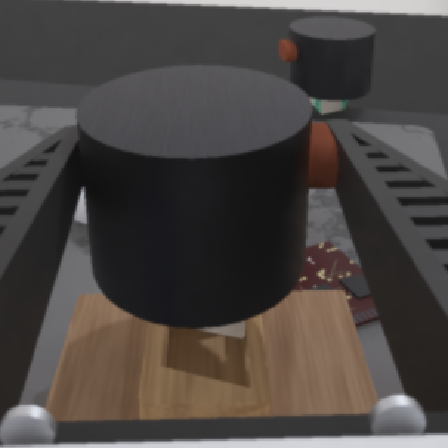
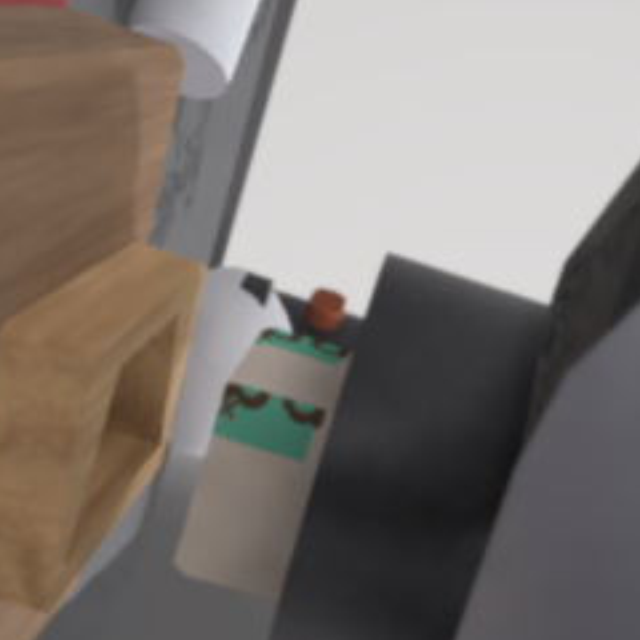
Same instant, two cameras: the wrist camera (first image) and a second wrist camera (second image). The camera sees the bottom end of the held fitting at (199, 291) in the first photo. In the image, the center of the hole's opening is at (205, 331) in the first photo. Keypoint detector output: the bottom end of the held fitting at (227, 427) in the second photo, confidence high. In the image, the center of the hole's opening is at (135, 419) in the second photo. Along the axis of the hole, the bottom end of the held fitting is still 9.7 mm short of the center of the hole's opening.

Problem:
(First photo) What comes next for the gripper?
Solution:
Move the held fitting 1.0 mm right and 2.9 mm towards the camera. Then slide it straight in.
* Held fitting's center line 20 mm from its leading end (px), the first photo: (197, 218)
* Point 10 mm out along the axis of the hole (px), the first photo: (204, 297)
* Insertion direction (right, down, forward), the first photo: [0.02, 0.91, 0.41]
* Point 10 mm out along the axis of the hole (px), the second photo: (223, 445)
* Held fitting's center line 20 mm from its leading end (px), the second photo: (395, 478)
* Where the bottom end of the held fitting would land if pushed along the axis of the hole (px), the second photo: (144, 402)
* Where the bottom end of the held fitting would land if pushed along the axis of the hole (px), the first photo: (200, 324)
